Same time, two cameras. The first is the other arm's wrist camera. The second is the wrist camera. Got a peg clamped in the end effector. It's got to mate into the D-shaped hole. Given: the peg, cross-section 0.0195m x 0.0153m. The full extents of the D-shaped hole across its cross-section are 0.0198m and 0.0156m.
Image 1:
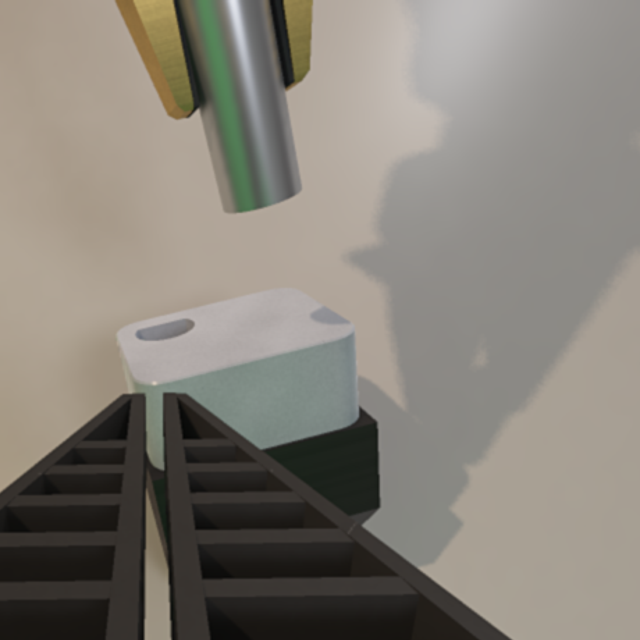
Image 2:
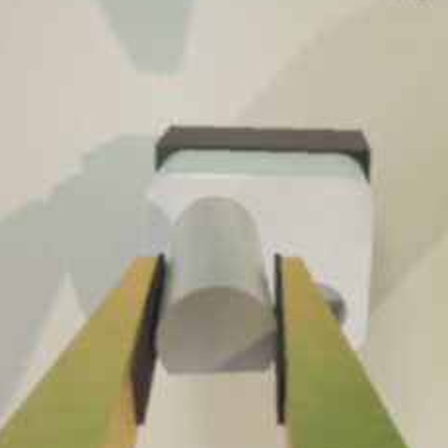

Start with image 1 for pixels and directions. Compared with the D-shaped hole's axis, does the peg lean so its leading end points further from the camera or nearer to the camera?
further

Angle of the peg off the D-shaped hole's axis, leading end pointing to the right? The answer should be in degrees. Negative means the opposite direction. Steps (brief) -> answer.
Leading end at (262, 199)
30 mm back along its center line: (233, 64)
If it were straight, that would be at (247, 60)
The difference has a component of 13.9 px to the left
At about 4.59 px/mm, that's 13.9 / 4.59 = 3.0 mm
Its tail end leans asin(3.0 / 30) = 6° that way, so its leading end points to the right
=> 6

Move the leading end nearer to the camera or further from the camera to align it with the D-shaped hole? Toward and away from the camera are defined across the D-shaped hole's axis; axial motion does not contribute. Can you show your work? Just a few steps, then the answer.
Image 1: leading end at (262, 199), D-shaped hole at (164, 329)
Image 2: leading end at (215, 237), D-shaped hole at (313, 312)
Let g be the gap along the axis, d the offset away from image 1's camera, and s the offset to the right in image 1
s ≈ 32.2 mm
In image 1 it looks 26.2 mm out along the axis: 0.95 g + 0.32 d - 0.03 s = 26.2
In image 2 it looks -18.1 mm out along the axis: 0.45 g + 0.85 d - 0.28 s = -18.1
Solving: g = 39.2 mm, d = -31.4 mm
=> further
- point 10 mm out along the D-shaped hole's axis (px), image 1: (159, 299)
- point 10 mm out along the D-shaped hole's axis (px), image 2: (314, 329)
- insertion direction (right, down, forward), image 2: [0.04, -0.29, 0.96]
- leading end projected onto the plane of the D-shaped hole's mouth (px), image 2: (228, 187)
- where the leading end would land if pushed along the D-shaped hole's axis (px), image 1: (278, 347)
